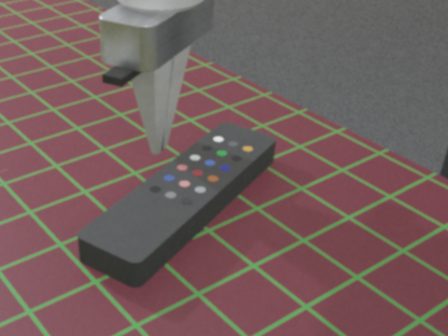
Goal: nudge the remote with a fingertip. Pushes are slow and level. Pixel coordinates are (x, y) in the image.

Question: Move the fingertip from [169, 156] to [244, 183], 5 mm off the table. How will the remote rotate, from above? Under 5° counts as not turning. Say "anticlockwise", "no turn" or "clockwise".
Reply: clockwise
